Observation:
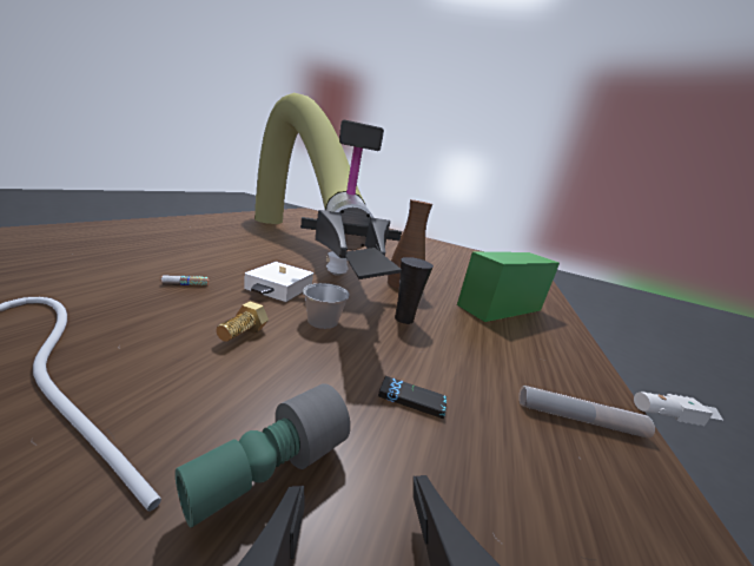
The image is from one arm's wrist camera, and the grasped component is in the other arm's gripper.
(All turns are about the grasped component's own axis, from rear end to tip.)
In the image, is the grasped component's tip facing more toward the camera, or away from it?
Toward
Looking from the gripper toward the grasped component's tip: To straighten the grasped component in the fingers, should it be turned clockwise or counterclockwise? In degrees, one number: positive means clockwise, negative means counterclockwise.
-15
